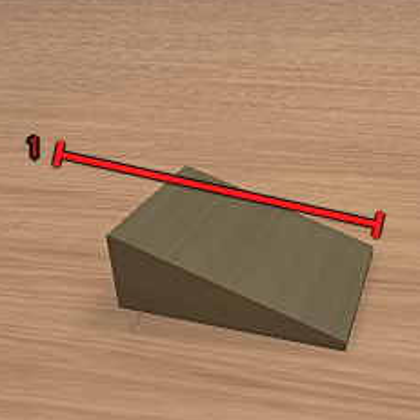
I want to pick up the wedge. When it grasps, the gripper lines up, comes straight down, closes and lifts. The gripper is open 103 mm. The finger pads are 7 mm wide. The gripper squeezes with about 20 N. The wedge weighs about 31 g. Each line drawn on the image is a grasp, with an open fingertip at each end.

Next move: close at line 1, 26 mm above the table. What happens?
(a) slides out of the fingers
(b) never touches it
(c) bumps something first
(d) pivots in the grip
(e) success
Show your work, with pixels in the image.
Open fingertips: [58, 154] and [378, 224]
Way in: clear.
Between the pads: nothing. They close 4 mm short of it.
Answer: b
